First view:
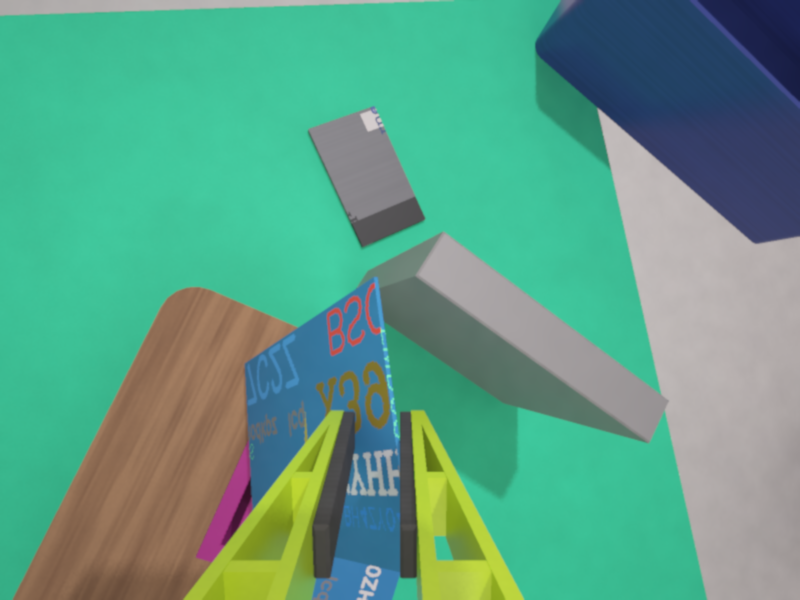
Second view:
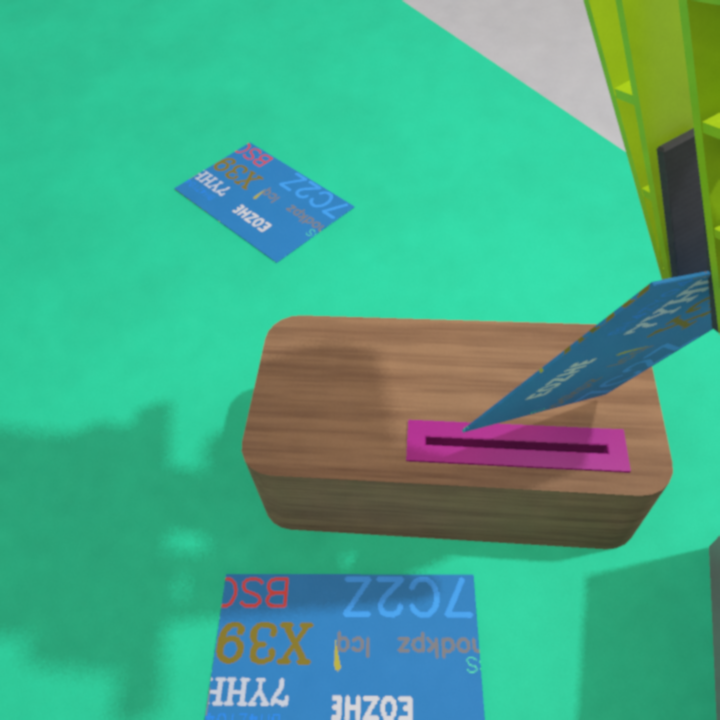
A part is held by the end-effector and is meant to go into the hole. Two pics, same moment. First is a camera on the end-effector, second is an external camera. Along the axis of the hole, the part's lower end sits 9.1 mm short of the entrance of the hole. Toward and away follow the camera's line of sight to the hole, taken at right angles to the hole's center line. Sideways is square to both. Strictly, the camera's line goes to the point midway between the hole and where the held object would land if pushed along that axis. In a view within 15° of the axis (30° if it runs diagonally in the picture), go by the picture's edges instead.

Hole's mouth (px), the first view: (261, 463)
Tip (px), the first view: (250, 446)
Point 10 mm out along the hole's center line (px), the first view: (262, 471)
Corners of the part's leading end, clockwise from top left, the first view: (244, 367), (247, 367), (256, 532), (253, 533)
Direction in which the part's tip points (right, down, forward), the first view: [-0.55, 0.30, 0.78]
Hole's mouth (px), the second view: (515, 444)
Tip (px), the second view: (537, 411)
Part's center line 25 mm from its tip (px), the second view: (582, 381)
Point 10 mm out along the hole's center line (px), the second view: (519, 428)
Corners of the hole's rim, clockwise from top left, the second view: (425, 435), (607, 444), (608, 453), (425, 444)
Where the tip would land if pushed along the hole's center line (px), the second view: (532, 426)
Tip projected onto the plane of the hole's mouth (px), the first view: (250, 440)
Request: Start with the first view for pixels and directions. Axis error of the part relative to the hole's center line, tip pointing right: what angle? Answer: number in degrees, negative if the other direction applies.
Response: -17
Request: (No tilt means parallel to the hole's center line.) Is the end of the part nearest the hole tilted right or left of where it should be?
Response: left
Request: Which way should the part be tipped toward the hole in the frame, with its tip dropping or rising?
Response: rising
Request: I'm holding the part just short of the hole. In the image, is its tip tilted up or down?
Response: Down
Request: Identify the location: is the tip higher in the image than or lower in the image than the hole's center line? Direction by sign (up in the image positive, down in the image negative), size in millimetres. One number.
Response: 7.9
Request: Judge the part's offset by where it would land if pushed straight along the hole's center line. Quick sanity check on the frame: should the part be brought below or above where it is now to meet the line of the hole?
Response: Below
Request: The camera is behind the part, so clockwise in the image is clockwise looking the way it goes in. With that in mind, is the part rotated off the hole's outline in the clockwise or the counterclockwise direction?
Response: It's rotated off in the counterclockwise direction.
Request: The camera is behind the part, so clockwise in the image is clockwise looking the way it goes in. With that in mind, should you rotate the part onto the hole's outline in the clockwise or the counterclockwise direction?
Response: Rotate it in the clockwise direction.
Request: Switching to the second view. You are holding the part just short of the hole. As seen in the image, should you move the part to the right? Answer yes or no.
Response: No
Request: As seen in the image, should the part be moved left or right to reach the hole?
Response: Left
